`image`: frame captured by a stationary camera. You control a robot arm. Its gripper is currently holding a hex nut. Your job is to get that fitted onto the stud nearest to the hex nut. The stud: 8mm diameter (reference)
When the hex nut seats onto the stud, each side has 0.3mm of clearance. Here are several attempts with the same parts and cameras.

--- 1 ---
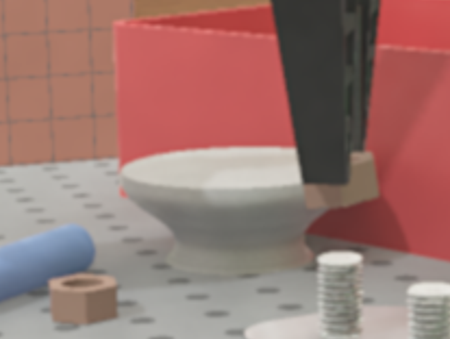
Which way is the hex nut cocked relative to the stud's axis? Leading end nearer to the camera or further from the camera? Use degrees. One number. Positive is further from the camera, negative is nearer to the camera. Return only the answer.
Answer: 0.0
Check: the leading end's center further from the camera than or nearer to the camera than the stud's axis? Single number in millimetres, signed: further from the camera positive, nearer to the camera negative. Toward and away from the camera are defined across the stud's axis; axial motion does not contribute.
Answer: +5

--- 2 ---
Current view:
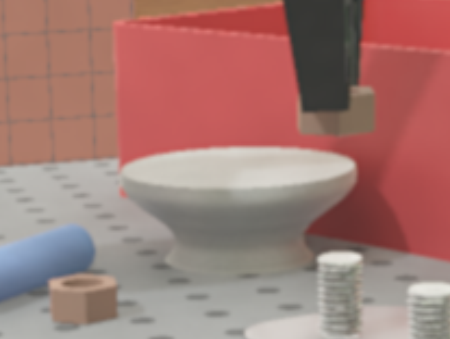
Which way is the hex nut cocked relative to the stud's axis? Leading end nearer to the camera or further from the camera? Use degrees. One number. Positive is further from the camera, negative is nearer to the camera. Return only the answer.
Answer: 0.0
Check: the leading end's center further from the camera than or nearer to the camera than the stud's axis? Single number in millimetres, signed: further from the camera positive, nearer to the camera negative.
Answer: +2

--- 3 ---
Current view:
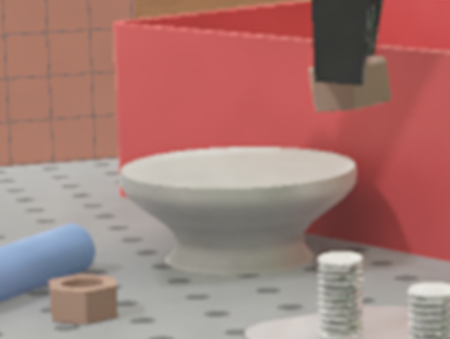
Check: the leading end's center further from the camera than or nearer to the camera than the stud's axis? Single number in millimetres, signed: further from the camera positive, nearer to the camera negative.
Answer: -3

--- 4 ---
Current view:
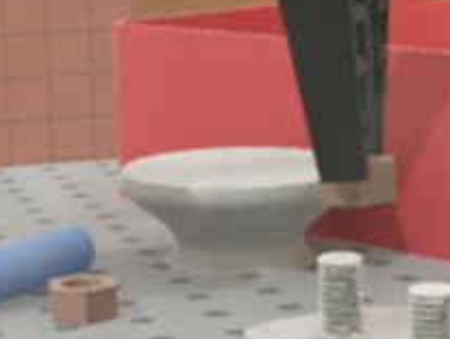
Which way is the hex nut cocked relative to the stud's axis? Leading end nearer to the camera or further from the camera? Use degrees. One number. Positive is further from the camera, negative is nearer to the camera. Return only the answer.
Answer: -2.8
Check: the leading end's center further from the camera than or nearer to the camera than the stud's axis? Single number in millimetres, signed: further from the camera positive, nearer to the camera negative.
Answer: -4

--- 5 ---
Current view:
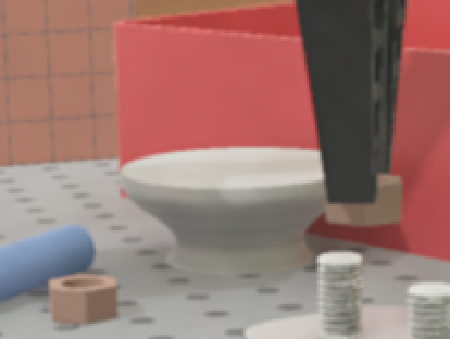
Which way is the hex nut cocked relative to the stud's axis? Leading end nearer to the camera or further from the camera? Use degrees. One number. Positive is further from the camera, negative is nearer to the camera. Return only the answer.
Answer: -0.7
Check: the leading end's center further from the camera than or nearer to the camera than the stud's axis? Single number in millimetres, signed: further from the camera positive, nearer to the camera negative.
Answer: 0
